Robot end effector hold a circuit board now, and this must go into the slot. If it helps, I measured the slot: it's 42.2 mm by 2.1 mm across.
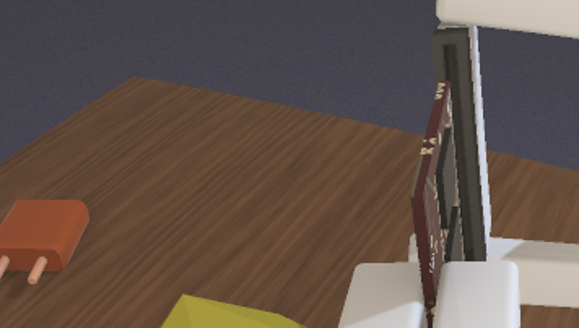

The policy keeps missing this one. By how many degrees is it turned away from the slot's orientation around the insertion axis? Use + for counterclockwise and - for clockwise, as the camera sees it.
-2°

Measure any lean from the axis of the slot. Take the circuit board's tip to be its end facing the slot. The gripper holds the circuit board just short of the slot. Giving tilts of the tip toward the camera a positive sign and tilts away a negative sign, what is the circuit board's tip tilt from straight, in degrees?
+9°

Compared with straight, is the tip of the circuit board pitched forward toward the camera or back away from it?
The tip is pitched forward toward the camera.

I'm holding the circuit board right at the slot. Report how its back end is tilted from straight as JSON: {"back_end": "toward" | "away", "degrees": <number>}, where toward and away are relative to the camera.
{"back_end": "away", "degrees": 9}

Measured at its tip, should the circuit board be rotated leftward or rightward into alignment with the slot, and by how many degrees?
Rightward, 3°

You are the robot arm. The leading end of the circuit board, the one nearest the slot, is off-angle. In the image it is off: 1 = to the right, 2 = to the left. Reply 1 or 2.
2

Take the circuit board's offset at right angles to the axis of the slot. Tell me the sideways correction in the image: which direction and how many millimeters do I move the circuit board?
Left, 0.7 mm

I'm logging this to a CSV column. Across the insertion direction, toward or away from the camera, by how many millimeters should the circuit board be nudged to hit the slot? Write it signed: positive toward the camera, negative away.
2.6
